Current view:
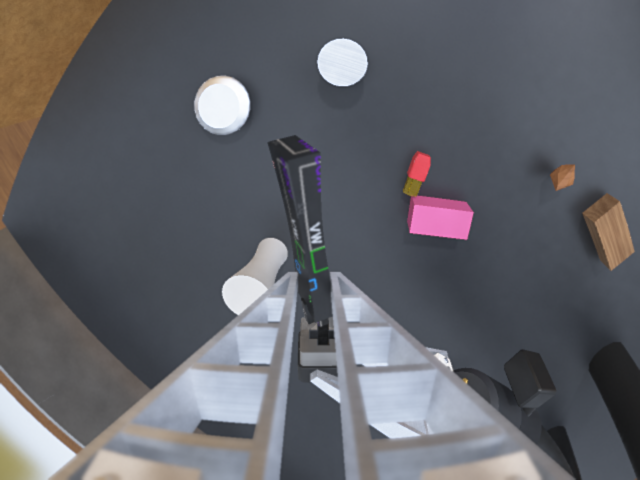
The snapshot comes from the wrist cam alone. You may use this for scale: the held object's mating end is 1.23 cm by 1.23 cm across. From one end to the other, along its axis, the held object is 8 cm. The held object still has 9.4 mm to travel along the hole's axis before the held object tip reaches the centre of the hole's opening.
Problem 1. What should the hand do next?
Tilt the held object's back end 7° right, pivoting on its tip. Roll it 23° clockwise, as seen from its back end. Shift the held object 2.1 mm right and 2.5 mm towards the camera. Then slide it straight in.

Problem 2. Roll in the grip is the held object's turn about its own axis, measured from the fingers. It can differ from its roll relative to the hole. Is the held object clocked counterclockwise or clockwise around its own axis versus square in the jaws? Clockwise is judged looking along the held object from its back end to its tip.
counterclockwise

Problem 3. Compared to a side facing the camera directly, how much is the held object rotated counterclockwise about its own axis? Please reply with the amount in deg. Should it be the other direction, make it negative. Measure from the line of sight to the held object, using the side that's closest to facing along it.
16
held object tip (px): (319, 316)
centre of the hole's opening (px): (323, 334)
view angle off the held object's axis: 42°
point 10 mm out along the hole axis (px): (323, 320)
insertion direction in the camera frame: [0.01, 0.81, 0.59]
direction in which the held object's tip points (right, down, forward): [0.12, 0.80, 0.58]
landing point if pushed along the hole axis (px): (318, 329)
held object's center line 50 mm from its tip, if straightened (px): (320, 222)
